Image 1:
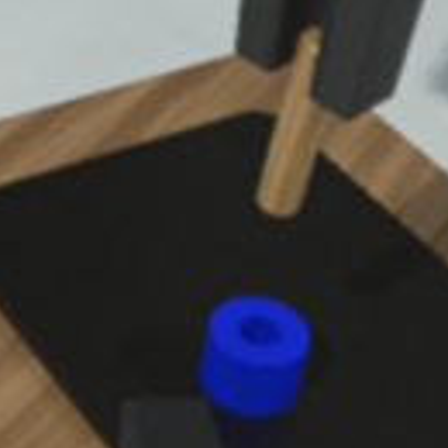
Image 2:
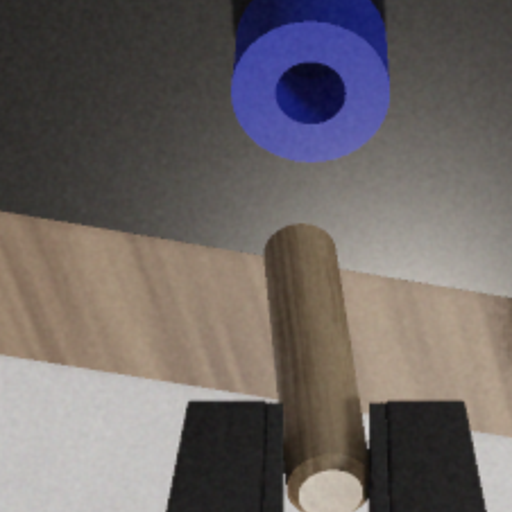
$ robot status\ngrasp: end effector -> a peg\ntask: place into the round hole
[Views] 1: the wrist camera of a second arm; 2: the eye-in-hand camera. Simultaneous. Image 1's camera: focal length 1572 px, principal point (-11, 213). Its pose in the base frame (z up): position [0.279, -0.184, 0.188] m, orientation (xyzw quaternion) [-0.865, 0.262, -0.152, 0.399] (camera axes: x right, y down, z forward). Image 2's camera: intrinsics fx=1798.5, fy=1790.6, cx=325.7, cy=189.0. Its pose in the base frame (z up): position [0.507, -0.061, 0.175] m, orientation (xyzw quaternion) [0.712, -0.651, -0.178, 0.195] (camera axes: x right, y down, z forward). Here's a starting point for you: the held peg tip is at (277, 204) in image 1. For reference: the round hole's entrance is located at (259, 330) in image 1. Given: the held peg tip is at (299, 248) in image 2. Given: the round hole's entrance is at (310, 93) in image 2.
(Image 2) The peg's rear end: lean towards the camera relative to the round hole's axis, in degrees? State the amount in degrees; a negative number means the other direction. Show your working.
If it were straight, the peg would be seen about 33° from end-on
It's seen about 35° from end-on
Its rear end leans 35 - 33 = 2° away from the camera, so its tip points towards the camera
=> -2
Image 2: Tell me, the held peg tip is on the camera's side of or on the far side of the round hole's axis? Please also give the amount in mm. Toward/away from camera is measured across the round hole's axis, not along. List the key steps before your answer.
Image 2: tip at (299, 248), round hole at (310, 93)
Image 1: tip at (277, 204), round hole at (259, 330)
Let g be the gap along the axis, d the offset away from image 2's camera, and s the offset to the right in image 2
s ≈ -0.8 mm
In image 2 it looks 13.4 mm out along the axis: 0.46 g + 0.89 d = 13.4
In image 1 it looks 18.7 mm out along the axis: 0.74 g - 0.55 d - 0.38 s = 18.7
Solving: g = 26.0 mm, d = 1.6 mm
=> far side, 1.6 mm
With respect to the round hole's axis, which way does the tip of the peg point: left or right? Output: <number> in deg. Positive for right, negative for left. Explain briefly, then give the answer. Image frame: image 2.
Tip at (299, 248)
30 mm back along its center line: (329, 484)
If it were straight, that would be at (293, 472)
The difference has a component of 36.0 px right
At about 13.91 px/mm, that's 36.0 / 13.91 = 2.6 mm
Its rear end leans asin(2.6 / 30) = 5° that way, so its tip points left
=> -5
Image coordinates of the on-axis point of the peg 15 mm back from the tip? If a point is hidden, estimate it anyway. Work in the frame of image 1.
(299, 128)
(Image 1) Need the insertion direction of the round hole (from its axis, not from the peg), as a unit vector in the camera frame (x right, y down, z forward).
[-0.05, 0.77, 0.63]
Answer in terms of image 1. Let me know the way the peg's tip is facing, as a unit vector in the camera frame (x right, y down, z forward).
[-0.08, 0.71, 0.70]
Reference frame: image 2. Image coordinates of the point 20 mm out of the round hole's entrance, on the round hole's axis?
(308, 197)
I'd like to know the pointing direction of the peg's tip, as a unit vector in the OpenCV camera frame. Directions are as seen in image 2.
[-0.09, -0.54, 0.84]
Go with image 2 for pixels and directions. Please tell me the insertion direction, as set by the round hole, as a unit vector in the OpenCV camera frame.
[0.00, -0.51, 0.86]
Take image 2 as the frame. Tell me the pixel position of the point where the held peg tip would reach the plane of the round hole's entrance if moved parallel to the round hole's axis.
(302, 106)
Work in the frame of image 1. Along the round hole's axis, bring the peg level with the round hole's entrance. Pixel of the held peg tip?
(249, 332)
